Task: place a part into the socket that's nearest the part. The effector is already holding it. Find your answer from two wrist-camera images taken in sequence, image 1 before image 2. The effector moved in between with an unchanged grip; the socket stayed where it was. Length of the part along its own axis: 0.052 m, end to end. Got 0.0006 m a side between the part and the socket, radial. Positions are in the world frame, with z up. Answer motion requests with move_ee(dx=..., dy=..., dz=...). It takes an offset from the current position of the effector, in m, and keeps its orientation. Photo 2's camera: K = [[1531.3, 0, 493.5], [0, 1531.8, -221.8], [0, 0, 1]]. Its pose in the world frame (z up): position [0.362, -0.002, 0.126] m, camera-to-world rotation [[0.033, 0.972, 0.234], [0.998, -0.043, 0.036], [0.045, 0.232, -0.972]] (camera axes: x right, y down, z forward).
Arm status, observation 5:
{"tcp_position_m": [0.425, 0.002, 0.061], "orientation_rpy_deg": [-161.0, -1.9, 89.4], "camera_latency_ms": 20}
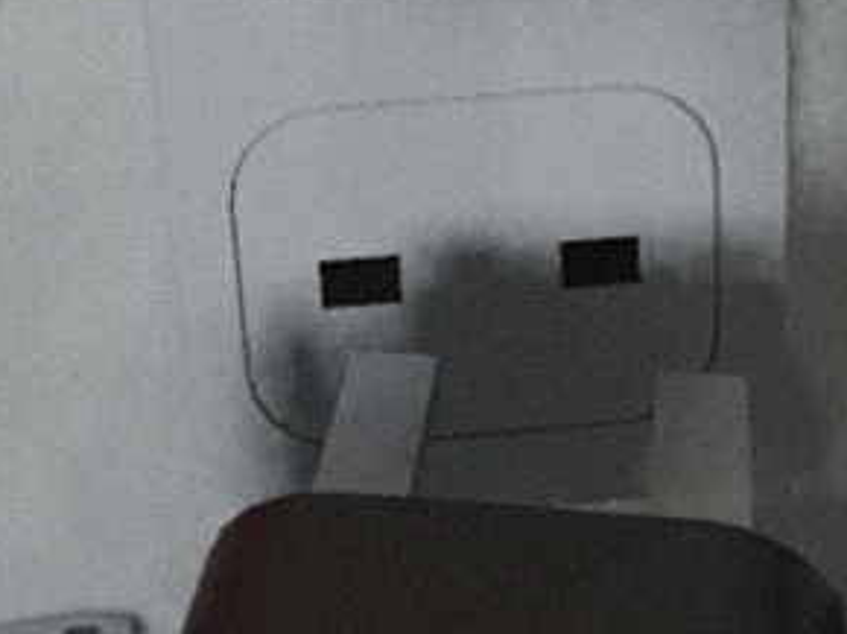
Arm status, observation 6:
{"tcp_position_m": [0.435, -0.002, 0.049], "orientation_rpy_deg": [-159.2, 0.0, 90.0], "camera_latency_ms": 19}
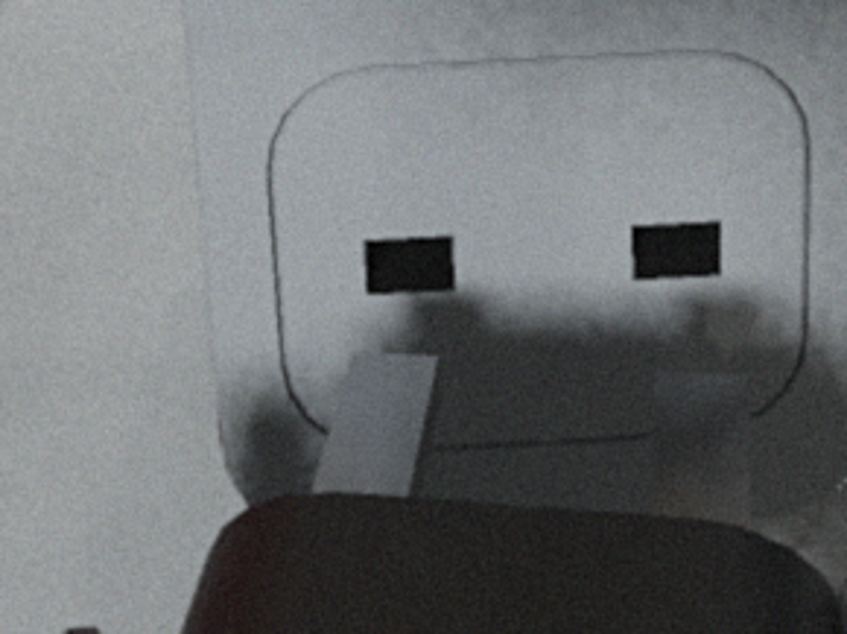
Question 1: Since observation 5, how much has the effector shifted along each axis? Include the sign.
[0.010, -0.004, -0.012]

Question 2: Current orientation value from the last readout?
[-159.2, 0.0, 90.0]

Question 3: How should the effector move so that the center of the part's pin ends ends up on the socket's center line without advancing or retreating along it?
move_ee(dx=0.000, dy=0.001, dz=0.000)
